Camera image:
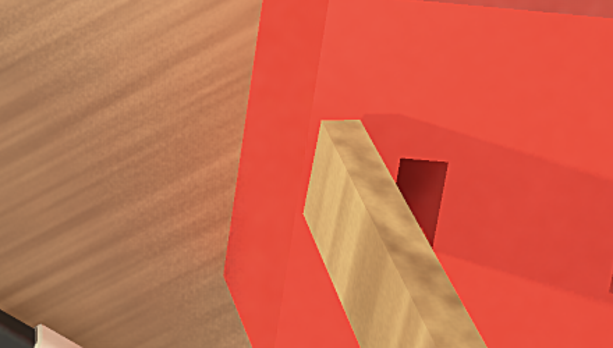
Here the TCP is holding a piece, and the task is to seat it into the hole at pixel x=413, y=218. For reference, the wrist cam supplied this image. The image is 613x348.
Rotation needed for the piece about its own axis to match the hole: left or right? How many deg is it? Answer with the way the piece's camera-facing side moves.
4.5 degrees right

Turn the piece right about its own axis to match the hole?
yes

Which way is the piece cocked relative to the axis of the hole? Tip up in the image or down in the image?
up

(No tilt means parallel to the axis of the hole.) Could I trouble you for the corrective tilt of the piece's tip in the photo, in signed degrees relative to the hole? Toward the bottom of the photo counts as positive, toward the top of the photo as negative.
+17.6°

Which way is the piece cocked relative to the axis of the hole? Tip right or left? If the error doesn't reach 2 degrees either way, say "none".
left

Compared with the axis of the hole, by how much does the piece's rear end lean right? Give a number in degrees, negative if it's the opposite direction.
3.2

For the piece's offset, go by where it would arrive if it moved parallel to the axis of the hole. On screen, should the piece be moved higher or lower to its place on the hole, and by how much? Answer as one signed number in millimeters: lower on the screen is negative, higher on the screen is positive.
-10.0 mm

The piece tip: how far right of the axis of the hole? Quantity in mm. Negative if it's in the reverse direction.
-14.9

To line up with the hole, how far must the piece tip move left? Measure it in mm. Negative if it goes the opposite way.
-14.9

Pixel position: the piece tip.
(330, 167)

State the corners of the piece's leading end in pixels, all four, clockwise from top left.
(321, 119), (359, 119), (339, 212), (302, 212)

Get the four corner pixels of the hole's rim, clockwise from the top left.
(400, 157), (448, 162), (427, 278), (379, 274)

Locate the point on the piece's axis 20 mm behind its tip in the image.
(373, 255)

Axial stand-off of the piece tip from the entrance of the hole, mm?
3.0 mm

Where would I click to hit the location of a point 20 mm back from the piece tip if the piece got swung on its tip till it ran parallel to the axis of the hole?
(370, 217)

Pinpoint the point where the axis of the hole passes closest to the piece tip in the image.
(420, 226)

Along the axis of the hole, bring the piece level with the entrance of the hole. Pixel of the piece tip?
(325, 160)
